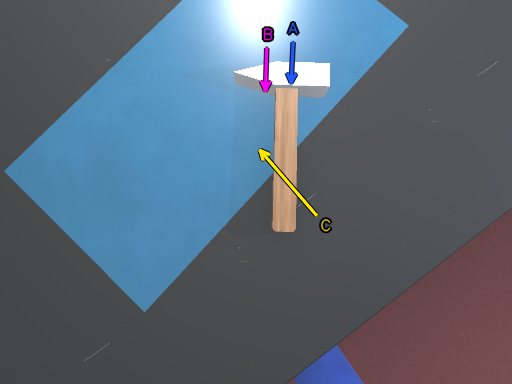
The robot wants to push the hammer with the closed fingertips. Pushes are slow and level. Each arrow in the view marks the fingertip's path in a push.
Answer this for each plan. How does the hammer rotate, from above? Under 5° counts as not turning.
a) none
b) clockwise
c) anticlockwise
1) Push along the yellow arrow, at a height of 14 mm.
b
